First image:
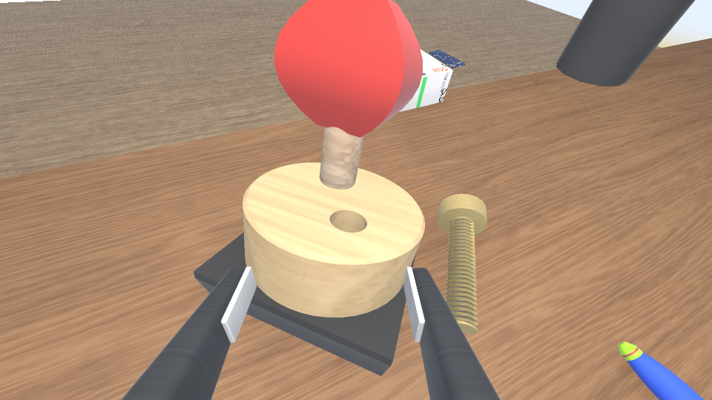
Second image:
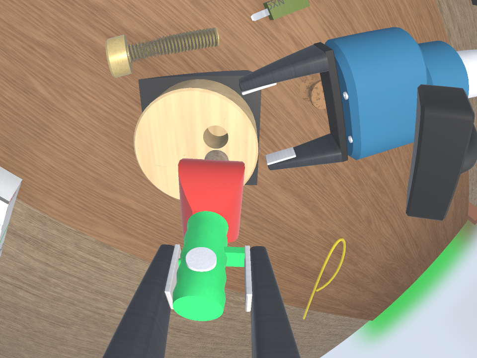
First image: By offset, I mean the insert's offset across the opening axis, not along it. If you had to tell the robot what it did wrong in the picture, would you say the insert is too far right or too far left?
I'd say it's too far left.
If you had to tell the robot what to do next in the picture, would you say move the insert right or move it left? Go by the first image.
I'd say move it right.
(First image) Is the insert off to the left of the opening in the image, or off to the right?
It's off to the left.
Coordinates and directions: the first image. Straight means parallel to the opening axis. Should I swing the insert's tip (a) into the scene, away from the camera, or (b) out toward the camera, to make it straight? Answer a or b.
b
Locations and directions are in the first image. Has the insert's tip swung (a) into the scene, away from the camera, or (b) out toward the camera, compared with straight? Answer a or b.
a
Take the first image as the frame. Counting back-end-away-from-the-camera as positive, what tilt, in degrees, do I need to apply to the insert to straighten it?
2 degrees
